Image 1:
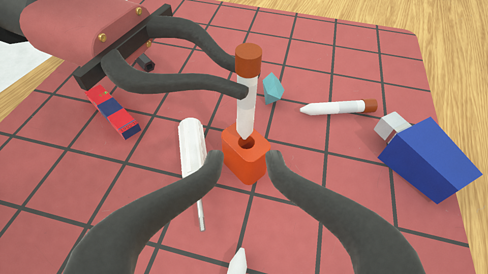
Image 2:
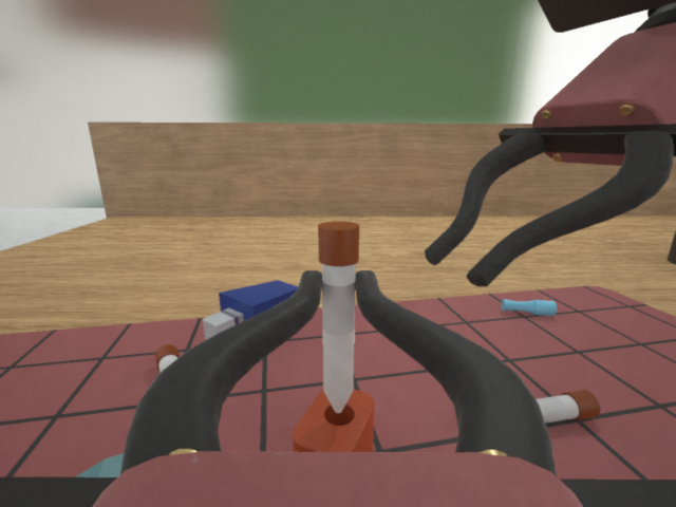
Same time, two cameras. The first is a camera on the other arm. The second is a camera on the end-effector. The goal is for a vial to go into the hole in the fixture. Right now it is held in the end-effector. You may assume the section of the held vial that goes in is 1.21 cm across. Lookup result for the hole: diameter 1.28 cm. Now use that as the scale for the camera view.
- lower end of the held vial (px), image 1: (244, 138)
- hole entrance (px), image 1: (246, 141)
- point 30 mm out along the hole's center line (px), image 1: (248, 116)
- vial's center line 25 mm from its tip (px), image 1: (245, 116)
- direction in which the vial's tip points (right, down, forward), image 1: [-0.03, 0.59, 0.80]
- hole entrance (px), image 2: (339, 413)
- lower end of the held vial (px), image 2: (338, 410)
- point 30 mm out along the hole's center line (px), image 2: (339, 351)
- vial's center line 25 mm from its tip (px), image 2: (338, 358)
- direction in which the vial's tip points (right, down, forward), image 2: [0.00, 0.96, 0.29]
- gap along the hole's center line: 3.3 mm
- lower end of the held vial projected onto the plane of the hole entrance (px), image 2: (338, 416)
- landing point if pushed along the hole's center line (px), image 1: (244, 140)
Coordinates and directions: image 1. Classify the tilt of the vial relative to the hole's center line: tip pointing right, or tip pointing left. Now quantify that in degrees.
0°
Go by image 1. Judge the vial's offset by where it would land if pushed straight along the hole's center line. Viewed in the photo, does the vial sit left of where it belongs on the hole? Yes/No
Yes
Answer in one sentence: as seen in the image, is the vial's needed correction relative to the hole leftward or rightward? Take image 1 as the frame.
Its needed correction is rightward.
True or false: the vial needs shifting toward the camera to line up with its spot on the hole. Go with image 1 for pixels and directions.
True
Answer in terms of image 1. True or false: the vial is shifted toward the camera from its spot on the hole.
False
